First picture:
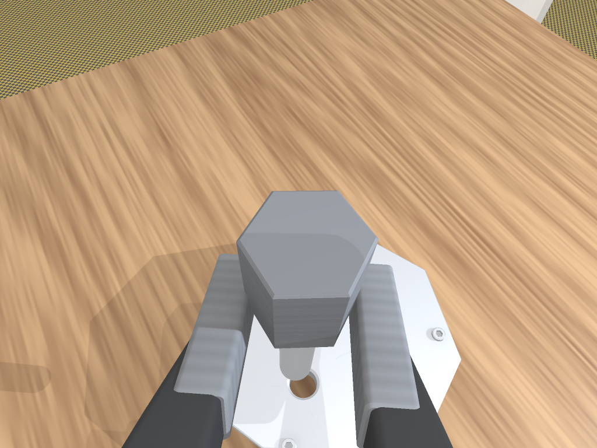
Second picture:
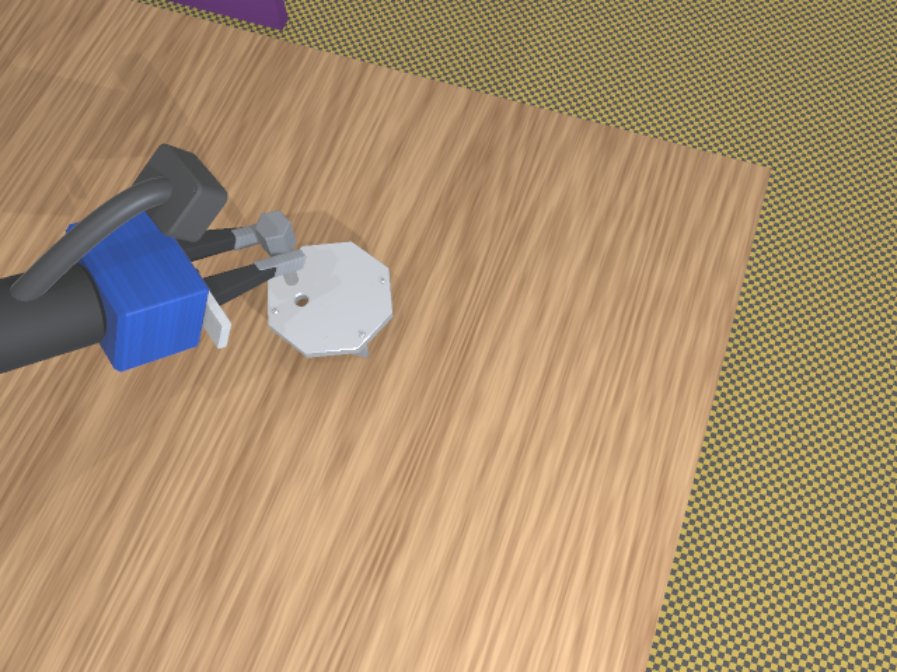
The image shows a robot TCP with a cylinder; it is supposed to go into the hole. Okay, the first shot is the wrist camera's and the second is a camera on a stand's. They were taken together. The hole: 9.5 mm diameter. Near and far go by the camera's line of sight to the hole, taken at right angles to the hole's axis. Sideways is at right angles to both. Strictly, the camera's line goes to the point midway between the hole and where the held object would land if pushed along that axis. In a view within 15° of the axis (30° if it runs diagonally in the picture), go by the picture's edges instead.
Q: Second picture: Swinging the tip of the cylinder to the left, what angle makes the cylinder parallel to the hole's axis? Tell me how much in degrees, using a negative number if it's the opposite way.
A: 0
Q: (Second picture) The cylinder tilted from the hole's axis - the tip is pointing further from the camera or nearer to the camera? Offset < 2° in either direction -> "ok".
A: ok
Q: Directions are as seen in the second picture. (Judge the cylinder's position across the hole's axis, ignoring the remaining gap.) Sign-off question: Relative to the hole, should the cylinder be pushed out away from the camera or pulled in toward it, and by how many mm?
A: In toward the camera, 2.6 mm
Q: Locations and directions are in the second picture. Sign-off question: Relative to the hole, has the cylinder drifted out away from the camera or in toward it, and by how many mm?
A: Out away from the camera, 2.6 mm
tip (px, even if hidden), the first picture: (295, 364)
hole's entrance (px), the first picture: (303, 382)
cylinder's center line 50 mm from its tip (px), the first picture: (302, 294)
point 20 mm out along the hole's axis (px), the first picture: (305, 366)
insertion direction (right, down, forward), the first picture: [-0.02, 0.55, 0.84]
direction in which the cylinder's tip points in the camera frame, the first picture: [-0.04, 0.54, 0.84]
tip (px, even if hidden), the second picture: (291, 280)
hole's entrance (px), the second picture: (301, 299)
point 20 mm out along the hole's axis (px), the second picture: (296, 286)
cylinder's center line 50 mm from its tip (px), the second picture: (278, 242)
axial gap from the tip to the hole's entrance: 24.9 mm
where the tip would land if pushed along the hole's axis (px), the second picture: (298, 297)
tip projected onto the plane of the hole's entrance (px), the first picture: (294, 384)
